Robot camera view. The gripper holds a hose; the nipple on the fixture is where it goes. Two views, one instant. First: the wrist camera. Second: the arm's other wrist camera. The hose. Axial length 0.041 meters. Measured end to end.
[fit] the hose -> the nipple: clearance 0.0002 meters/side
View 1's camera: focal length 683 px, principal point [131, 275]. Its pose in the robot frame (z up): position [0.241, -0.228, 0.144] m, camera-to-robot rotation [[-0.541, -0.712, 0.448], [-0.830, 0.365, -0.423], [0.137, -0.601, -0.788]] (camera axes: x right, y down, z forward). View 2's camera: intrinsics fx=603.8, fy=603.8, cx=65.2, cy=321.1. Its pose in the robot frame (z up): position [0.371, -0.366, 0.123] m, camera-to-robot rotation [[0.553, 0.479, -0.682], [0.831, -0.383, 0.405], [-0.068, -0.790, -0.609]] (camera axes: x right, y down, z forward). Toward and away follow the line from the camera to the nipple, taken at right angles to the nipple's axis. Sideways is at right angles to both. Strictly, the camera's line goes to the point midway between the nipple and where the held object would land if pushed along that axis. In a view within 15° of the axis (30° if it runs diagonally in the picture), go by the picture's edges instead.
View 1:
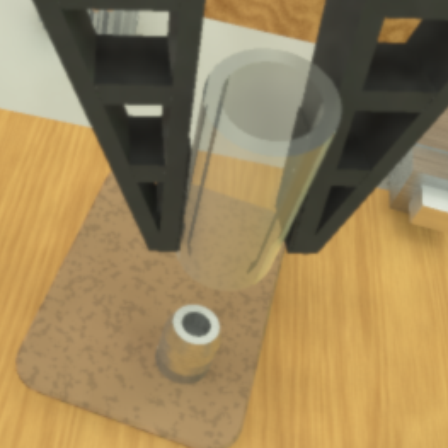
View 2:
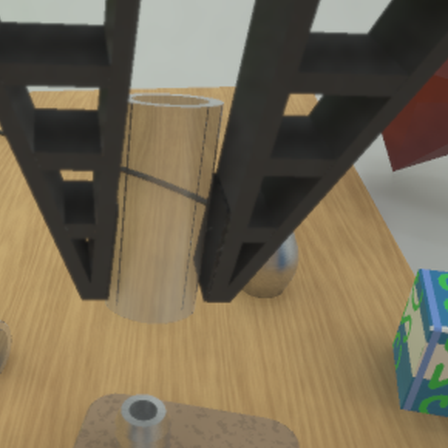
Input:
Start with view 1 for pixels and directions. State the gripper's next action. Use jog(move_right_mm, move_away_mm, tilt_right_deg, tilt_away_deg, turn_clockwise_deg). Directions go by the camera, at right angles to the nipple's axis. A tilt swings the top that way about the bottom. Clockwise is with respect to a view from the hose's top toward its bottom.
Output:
jog(0.4, 2.3, 2, 12, 0)
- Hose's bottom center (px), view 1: [224, 246]
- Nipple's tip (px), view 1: [196, 324]
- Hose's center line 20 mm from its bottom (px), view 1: [244, 186]
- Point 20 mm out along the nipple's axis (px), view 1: [217, 270]
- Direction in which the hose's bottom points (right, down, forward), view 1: [-0.04, 0.45, 0.89]
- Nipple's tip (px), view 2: [143, 410]
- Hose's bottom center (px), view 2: [149, 303]
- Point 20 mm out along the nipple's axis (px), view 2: [144, 345]
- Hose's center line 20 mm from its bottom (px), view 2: [158, 211]
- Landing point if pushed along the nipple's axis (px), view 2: [147, 403]
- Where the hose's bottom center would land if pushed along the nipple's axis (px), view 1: [191, 331]
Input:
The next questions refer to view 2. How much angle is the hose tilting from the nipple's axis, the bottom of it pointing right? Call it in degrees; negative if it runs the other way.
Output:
-4
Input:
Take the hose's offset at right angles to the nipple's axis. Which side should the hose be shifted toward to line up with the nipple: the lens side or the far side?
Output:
the lens side
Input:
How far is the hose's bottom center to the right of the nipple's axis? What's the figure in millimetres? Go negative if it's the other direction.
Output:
+0.9
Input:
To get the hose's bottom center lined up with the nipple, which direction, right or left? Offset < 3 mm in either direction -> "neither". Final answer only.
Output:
neither
